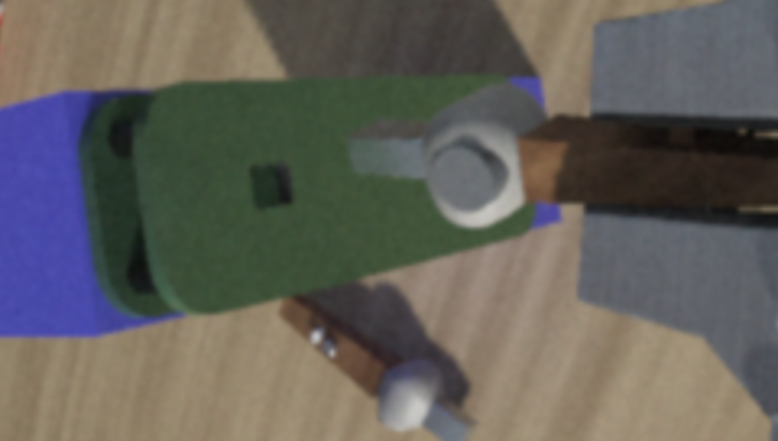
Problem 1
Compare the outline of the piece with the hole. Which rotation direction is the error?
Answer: Counterclockwise
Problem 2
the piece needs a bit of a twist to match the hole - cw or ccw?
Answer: cw
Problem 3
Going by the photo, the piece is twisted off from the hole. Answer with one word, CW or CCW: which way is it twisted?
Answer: CCW
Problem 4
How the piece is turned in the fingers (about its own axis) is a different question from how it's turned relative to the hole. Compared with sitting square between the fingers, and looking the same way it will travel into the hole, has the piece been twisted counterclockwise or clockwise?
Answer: counterclockwise
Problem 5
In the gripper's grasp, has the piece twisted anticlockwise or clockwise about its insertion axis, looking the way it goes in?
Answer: Anticlockwise
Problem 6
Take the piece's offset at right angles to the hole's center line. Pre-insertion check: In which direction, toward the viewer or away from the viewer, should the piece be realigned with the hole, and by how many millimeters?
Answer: Away from the viewer, 2 mm
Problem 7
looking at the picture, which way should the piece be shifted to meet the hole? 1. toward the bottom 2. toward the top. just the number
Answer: 1
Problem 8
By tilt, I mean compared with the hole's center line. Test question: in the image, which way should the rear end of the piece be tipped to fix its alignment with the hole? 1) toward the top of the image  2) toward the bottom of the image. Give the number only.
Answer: 1
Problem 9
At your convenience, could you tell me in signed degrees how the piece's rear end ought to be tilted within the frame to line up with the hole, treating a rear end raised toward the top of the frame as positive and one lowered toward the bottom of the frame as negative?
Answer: +11°
